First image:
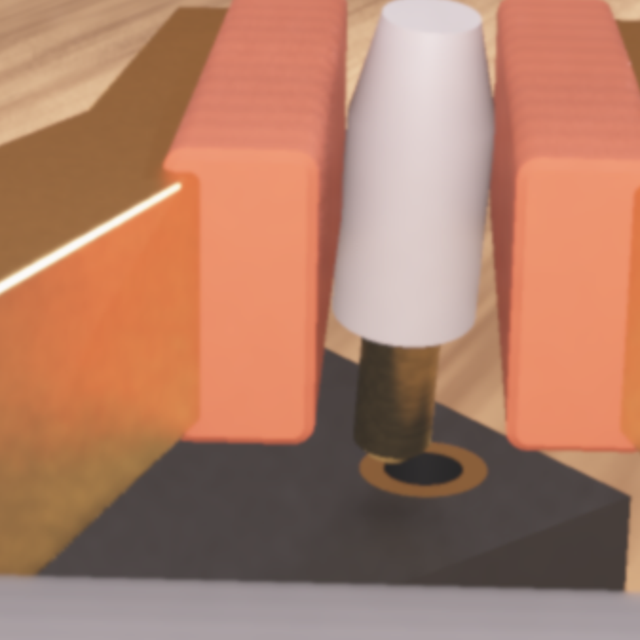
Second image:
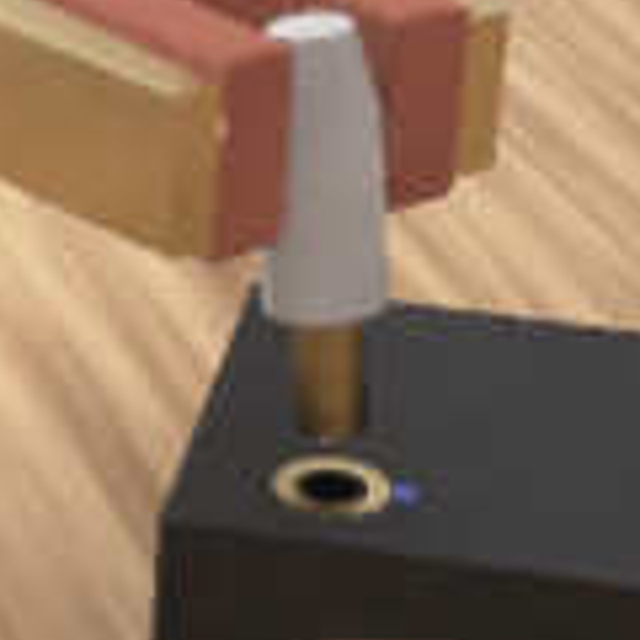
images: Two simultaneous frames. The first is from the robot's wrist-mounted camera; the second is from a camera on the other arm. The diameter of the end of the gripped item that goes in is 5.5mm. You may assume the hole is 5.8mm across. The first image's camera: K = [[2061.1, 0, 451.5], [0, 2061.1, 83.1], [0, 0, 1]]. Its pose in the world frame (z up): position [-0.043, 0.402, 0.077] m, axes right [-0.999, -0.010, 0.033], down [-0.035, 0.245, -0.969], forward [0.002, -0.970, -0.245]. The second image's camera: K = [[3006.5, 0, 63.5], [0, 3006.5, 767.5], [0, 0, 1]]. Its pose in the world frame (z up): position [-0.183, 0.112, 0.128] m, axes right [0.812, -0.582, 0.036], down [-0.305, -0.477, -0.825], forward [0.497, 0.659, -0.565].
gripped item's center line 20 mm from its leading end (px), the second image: (319, 189)
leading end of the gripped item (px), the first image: (390, 447)
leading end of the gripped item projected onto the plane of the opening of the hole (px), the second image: (331, 464)
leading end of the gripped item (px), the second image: (334, 432)
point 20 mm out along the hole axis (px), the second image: (355, 252)
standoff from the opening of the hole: 2.9 mm
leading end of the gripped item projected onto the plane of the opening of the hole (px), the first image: (389, 485)
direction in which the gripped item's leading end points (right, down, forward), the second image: [0.10, 0.87, 0.49]
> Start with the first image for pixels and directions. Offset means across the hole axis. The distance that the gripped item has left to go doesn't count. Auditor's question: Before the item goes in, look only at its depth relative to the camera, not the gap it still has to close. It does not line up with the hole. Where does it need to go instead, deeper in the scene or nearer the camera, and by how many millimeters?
Deeper in the scene, 2.8 mm
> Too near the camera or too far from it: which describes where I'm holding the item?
Too near the camera.
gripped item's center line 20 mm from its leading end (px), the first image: (415, 191)
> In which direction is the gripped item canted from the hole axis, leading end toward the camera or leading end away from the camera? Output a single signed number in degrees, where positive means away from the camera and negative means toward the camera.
+9
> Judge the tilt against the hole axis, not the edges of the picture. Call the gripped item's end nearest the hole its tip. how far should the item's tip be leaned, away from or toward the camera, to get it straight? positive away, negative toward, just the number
-9°
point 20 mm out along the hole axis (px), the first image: (431, 203)
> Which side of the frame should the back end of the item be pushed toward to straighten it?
Left
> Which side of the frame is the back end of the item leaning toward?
Right
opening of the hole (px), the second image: (332, 487)
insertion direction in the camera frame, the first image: [-0.03, 0.97, 0.25]
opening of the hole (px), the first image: (423, 469)
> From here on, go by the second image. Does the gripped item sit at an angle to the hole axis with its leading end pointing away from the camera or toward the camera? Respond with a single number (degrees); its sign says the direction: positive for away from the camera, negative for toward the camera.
-4
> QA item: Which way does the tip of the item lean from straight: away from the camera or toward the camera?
The tip leans 4° toward the camera.
